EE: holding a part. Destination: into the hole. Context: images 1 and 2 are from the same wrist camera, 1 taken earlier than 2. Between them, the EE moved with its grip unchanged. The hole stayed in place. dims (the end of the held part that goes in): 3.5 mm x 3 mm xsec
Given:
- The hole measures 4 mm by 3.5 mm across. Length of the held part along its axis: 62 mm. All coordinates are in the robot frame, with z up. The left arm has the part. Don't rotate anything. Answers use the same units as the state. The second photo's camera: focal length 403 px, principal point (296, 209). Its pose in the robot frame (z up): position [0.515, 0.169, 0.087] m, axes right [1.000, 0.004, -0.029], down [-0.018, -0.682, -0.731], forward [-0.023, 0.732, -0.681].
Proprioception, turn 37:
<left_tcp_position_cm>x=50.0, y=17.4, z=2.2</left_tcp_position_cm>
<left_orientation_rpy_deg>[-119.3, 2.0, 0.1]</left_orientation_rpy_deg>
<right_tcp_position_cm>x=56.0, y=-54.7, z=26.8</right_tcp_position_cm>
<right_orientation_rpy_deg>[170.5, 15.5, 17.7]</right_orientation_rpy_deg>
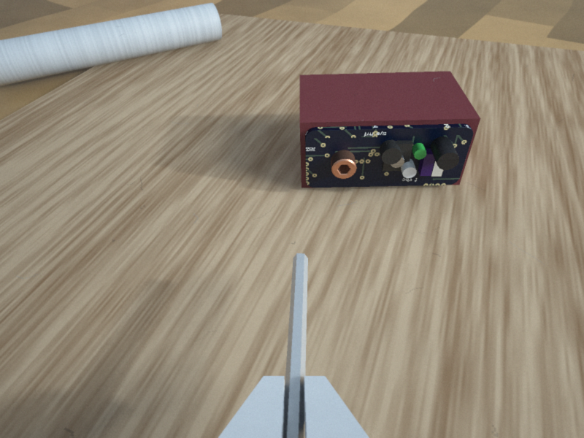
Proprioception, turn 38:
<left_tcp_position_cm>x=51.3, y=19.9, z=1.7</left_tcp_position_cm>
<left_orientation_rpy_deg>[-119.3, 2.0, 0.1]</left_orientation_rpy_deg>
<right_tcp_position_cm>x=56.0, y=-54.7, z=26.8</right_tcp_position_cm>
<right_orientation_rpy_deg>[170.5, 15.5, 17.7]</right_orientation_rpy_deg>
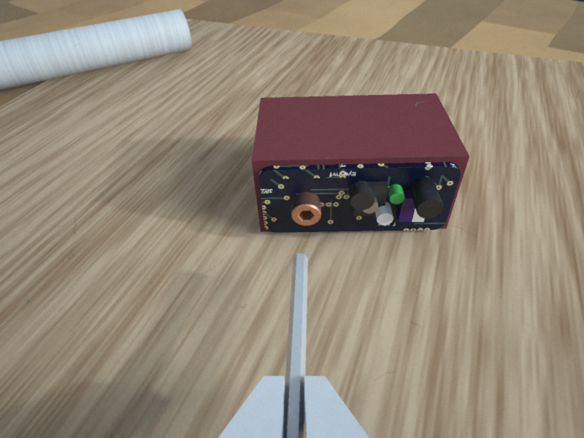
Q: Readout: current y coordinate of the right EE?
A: -54.7 cm
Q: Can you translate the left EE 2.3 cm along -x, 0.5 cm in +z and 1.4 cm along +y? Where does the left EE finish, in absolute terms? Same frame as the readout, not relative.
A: x=49.0, y=21.3, z=2.2
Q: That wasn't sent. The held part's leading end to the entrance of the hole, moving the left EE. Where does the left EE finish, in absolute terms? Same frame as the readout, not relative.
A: x=51.5, y=21.4, z=1.6
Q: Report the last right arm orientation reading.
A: [170.5, 15.5, 17.7]
